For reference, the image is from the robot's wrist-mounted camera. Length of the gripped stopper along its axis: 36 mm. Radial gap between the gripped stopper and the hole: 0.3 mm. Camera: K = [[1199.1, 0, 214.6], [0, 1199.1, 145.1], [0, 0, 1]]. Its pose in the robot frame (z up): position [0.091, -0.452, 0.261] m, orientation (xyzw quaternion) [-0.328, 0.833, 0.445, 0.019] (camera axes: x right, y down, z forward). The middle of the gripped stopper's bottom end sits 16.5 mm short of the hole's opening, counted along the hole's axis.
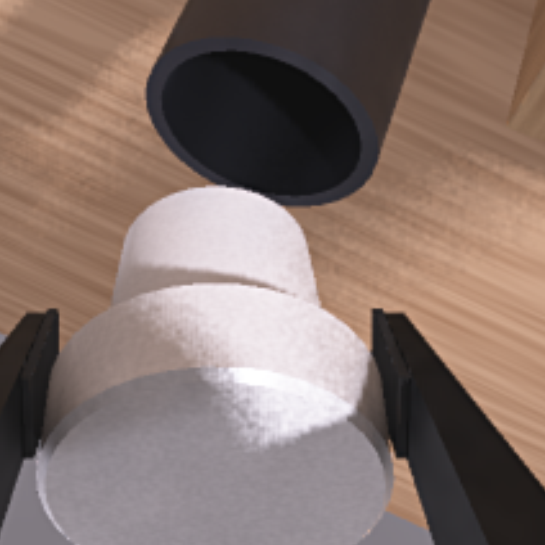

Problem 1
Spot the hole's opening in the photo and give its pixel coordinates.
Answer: [259, 127]
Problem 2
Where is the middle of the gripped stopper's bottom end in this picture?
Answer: [215, 257]
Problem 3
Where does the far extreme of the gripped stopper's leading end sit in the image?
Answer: [196, 320]
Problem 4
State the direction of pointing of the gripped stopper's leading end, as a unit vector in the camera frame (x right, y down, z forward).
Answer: [0.00, -0.62, 0.79]
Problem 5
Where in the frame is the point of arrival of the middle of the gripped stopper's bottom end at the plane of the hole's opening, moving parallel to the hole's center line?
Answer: [253, 163]
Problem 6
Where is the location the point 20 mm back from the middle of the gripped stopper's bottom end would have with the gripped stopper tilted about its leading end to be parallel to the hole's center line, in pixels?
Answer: [161, 388]
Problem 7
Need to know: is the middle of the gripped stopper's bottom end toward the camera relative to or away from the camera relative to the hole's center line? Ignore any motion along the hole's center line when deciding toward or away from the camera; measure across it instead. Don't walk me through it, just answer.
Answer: away
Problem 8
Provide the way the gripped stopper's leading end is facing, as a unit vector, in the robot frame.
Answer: [0.14, 0.35, -0.92]
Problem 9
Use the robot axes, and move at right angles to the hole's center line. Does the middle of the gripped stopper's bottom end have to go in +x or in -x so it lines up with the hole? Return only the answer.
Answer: +x
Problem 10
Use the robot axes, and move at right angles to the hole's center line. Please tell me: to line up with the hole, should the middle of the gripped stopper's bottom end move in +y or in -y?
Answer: -y
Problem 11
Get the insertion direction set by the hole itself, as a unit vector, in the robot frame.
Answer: [0.00, 0.00, -1.00]
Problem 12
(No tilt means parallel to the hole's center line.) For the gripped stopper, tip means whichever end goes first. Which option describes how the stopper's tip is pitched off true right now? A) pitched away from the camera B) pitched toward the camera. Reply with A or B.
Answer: A
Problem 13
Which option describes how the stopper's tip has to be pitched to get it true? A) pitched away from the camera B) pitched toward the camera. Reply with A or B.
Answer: B
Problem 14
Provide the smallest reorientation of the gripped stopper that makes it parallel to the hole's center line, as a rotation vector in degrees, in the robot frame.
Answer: [-21, 8, 0]
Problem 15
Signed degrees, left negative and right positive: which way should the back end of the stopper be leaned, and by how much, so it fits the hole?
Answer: -15°
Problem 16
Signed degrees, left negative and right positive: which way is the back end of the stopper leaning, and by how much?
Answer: +15°
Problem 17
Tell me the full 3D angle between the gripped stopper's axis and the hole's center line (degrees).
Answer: 22
